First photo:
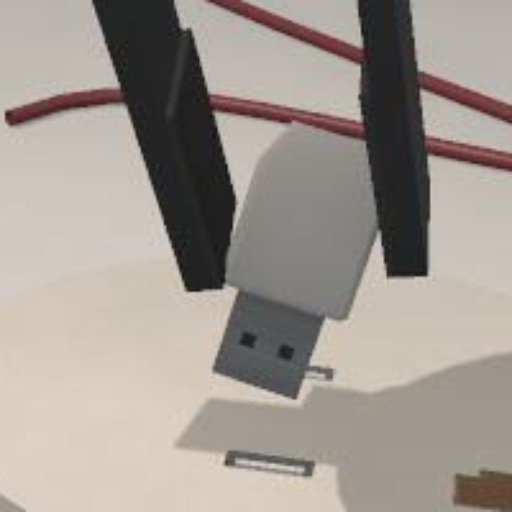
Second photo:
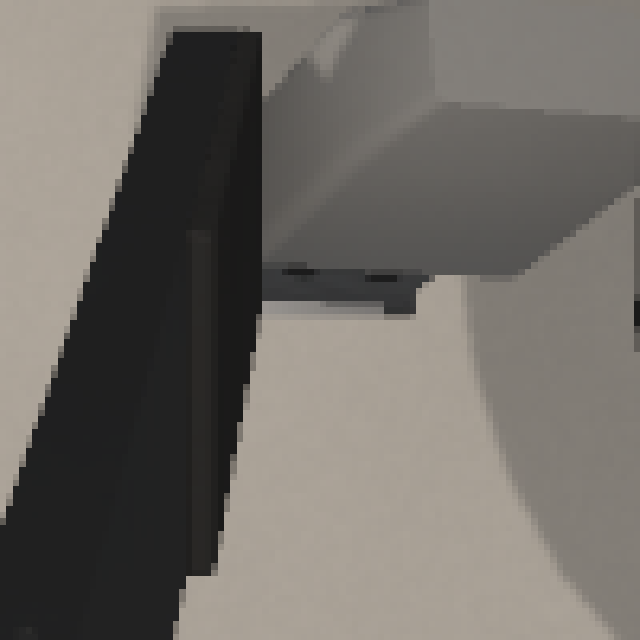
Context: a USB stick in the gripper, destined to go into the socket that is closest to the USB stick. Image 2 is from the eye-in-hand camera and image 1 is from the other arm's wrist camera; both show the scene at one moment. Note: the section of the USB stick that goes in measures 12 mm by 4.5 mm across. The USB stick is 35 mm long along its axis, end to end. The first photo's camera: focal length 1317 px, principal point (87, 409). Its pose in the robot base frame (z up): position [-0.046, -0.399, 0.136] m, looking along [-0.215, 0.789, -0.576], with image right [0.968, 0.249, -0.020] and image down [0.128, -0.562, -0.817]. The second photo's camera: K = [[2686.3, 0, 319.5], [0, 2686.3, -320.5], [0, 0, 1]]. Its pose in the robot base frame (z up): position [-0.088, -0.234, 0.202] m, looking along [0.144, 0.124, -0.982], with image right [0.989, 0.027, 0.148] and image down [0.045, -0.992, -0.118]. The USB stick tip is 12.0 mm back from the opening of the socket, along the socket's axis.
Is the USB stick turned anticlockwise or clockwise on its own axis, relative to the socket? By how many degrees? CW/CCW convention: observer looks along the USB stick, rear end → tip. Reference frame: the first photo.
0 degrees
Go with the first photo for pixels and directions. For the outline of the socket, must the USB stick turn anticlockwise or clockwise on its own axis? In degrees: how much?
0 degrees
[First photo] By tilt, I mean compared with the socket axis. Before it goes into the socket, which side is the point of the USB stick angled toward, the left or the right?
It's angled toward the left.
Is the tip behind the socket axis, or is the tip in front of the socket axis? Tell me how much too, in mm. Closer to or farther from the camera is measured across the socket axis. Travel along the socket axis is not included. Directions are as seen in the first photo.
0.5 mm behind
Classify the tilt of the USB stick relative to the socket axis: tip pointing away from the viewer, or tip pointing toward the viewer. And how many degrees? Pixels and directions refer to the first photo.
15 degrees toward
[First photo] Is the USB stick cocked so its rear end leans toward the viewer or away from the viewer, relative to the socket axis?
away
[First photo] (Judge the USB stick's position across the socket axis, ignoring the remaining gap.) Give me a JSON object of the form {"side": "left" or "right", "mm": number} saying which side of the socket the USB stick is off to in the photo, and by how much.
{"side": "left", "mm": 2.9}
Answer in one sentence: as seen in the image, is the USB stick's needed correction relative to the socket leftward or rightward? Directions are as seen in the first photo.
Its needed correction is rightward.
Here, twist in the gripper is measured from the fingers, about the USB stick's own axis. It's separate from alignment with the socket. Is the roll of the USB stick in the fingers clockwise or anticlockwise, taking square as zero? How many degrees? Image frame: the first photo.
7 degrees anticlockwise
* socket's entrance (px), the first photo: (269, 463)
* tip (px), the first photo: (254, 383)
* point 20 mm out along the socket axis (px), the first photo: (281, 332)
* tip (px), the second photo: (306, 267)
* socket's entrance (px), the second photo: (324, 279)
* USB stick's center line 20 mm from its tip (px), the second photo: (431, 154)
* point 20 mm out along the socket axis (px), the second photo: (376, 265)
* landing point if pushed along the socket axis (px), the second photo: (280, 275)
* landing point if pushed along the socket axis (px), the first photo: (248, 460)
